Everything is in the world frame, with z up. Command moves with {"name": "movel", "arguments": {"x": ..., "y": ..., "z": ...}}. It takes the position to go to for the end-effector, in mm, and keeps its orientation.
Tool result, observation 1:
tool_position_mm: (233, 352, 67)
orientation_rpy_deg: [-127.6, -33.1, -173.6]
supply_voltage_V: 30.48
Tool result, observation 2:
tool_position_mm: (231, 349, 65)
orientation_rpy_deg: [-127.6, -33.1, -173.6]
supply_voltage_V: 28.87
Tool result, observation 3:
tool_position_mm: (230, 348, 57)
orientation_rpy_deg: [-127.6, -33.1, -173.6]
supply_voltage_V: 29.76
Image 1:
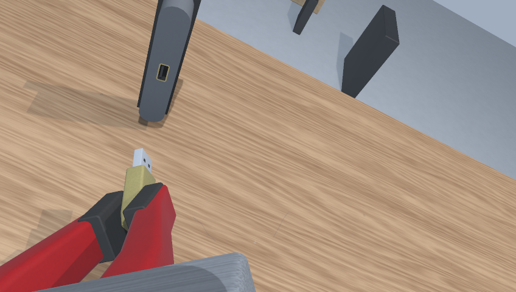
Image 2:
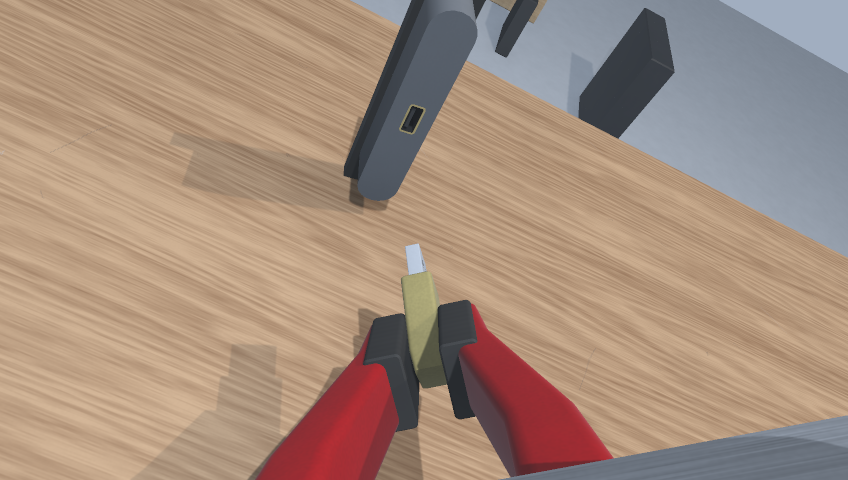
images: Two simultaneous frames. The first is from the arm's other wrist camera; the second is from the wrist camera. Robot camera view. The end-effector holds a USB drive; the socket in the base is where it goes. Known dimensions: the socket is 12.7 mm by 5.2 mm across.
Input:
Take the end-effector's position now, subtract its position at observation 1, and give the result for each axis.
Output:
(-3, -4, -10)
